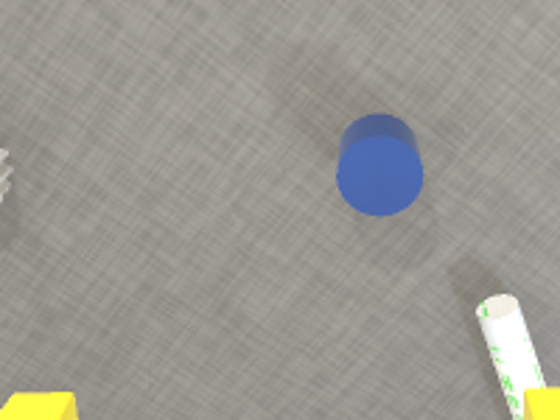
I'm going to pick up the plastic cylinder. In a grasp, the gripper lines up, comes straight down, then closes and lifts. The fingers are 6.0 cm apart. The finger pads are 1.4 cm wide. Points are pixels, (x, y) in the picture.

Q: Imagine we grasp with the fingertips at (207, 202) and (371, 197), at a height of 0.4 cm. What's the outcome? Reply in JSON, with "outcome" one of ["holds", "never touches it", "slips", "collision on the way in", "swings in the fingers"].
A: {"outcome": "collision on the way in"}
